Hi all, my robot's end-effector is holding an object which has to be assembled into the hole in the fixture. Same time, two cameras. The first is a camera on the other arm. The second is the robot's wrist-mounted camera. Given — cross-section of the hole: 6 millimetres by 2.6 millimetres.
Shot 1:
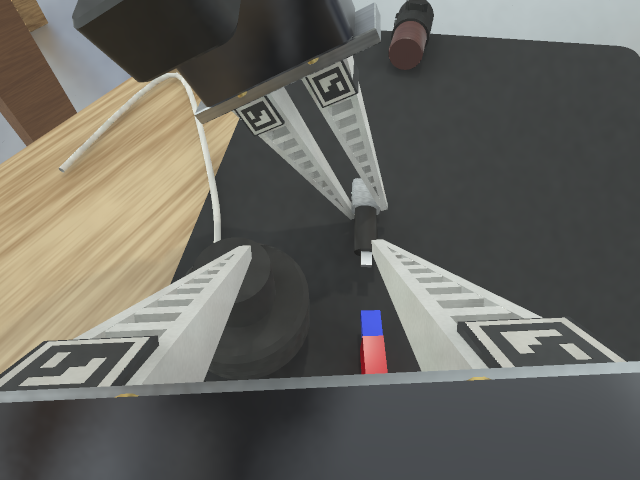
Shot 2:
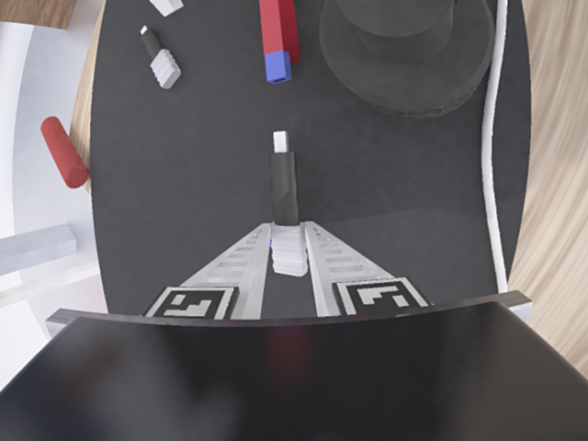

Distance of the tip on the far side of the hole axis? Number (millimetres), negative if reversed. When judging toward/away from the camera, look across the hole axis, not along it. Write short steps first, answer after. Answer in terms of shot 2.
Shot 2: tip at (280, 131), hole at (279, 80)
Shot 1: tip at (366, 265), hole at (369, 312)
Let g be the gap along the axis, d the offset away from shot 2's camera, and s the offset to the right in shot 2
s ≈ -1.8 mm
In shot 2 it looks 21.8 mm out along the axis: 0.95 g + 0.32 d = 21.8
In shot 1 it looks 23.5 mm out along the axis: 0.9 g - 0.4 d - 0.15 s = 23.5
Solving: g = 24.2 mm, d = -3.7 mm
Final answer: -3.7
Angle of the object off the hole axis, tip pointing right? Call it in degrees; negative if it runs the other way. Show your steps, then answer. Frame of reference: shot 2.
Tip at (280, 131)
50 mm back along its center line: (288, 244)
If it were straight, that would be at (292, 248)
The difference has a component of 3.5 px left
At about 2.26 px/mm, that's 3.5 / 2.26 = 1.5 mm
Its rear end leans asin(1.5 / 50) = 2° that way, so its tip points right
Final answer: 2
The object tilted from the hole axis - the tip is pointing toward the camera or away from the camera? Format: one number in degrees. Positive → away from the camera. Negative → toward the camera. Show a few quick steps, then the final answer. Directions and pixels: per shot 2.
Tip at (280, 131)
50 mm back along its center line: (288, 244)
If it were straight, that would be at (292, 248)
The difference has a component of 3.0 px away from the camera
At about 0.53 px/mm, that's 3.0 / 0.53 = 5.7 mm
Its rear end leans asin(5.7 / 50) = 7° that way, so its tip points toward the camera
Final answer: -7
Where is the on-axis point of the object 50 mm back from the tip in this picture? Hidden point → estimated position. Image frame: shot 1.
(365, 198)
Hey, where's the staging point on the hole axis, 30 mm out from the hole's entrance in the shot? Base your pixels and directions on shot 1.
(364, 260)
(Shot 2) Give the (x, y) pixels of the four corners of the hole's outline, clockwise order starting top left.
(272, 81), (284, 77), (286, 79), (275, 82)
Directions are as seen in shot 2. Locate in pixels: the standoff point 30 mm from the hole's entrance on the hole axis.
(286, 145)
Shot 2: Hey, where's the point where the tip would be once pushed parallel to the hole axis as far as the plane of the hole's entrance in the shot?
(275, 78)
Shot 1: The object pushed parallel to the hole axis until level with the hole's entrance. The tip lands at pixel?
(370, 309)
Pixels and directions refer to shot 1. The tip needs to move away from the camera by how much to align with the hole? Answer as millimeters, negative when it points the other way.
3.9
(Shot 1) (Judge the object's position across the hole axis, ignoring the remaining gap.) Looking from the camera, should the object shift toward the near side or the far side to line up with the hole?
Far side
